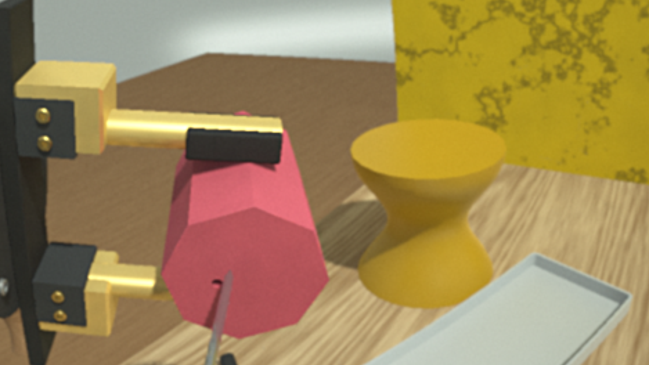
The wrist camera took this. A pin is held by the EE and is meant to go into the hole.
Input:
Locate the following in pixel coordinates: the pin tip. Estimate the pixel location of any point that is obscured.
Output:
[230, 270]
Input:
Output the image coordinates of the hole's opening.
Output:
[217, 283]
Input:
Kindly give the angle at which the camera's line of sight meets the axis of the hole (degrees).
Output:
38°
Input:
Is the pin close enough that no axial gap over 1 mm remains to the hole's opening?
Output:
yes
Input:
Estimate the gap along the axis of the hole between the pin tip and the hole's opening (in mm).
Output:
0.2 mm
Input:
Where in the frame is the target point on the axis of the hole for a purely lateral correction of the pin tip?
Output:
[217, 283]
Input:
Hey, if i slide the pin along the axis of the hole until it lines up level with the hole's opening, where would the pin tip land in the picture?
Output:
[230, 269]
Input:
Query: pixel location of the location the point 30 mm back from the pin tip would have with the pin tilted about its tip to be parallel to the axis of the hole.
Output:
[232, 353]
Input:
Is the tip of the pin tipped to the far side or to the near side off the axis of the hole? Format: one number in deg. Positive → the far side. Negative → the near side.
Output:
3
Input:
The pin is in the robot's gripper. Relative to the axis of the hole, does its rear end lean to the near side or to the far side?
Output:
near side
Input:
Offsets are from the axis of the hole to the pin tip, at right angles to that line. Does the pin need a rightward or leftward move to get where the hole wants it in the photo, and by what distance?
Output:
Leftward, 3.4 mm
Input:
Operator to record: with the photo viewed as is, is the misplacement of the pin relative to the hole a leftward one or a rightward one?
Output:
Rightward
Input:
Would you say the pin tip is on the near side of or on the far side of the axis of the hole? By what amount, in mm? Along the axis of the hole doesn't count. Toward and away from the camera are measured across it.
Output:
near side, 4.4 mm
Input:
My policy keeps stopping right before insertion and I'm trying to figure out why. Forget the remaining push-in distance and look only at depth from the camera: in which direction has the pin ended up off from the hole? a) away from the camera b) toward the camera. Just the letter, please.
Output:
b
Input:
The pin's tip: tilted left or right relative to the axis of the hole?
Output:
right
